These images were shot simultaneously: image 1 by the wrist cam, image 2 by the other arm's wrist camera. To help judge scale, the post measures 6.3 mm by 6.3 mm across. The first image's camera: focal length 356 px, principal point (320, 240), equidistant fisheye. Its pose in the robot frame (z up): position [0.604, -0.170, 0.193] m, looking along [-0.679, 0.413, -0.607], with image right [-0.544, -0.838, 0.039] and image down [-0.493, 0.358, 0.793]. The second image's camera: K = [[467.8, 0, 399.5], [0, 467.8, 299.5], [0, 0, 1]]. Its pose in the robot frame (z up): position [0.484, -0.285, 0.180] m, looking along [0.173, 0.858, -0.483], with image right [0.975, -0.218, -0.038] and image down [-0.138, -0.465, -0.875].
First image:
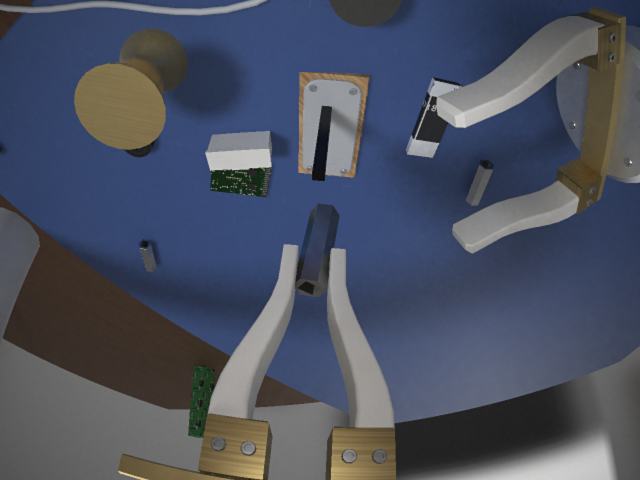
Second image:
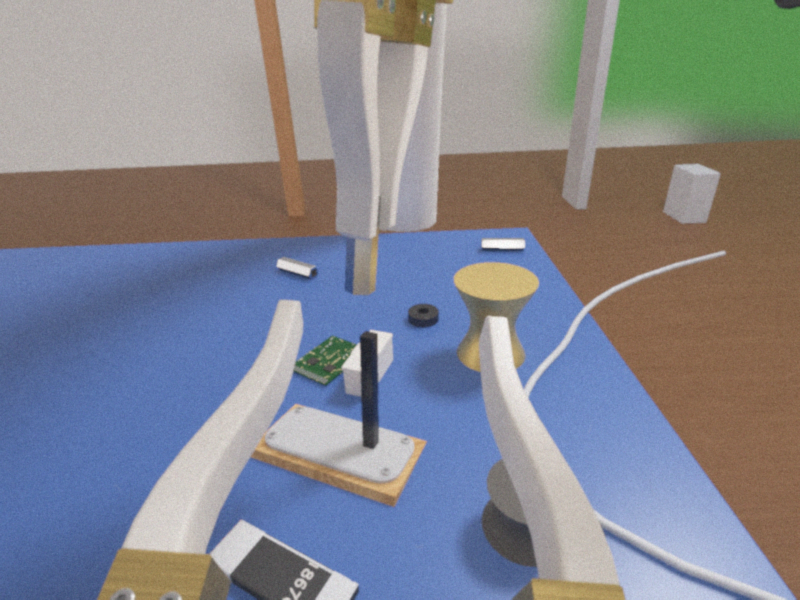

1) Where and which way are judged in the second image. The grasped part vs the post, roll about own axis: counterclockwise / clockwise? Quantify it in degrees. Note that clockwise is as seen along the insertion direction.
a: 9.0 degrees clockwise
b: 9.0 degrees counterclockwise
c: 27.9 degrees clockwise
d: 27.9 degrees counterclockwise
c
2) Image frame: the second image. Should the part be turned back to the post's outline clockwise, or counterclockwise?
counterclockwise
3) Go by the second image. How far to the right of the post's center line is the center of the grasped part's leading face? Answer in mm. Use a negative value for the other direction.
-3.3
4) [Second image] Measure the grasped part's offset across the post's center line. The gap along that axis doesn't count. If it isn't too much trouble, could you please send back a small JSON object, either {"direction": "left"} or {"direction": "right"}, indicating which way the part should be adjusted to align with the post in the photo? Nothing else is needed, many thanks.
{"direction": "right"}
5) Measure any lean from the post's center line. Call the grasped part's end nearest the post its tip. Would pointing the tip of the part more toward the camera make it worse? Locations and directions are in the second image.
Yes
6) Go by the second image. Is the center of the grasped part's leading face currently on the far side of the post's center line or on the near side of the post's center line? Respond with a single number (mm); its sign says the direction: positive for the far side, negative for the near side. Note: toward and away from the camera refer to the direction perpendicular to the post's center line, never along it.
-3.7
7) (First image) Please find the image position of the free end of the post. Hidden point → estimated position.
(318, 175)
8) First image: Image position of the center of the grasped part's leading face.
(325, 213)
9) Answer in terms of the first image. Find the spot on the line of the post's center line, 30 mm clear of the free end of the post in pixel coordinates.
(312, 223)
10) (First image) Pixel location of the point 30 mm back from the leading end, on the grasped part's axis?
(313, 267)
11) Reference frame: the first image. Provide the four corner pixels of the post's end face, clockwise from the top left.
(312, 170), (325, 171), (324, 181), (311, 180)
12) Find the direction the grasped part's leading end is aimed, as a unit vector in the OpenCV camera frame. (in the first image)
[0.16, -0.76, 0.63]
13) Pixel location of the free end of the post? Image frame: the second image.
(368, 334)
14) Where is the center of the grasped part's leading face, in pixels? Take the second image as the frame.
(359, 291)
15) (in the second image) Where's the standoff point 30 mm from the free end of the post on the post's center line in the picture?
(367, 271)
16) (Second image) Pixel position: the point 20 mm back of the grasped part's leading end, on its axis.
(362, 244)
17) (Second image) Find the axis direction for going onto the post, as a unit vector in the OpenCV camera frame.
[-0.01, 0.92, 0.39]
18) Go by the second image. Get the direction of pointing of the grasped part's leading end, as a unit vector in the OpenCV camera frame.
[-0.07, 0.94, 0.33]
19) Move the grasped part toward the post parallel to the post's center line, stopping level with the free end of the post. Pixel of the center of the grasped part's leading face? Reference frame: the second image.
(361, 338)
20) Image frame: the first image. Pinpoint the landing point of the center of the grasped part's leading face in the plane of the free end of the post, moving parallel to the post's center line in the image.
(328, 178)
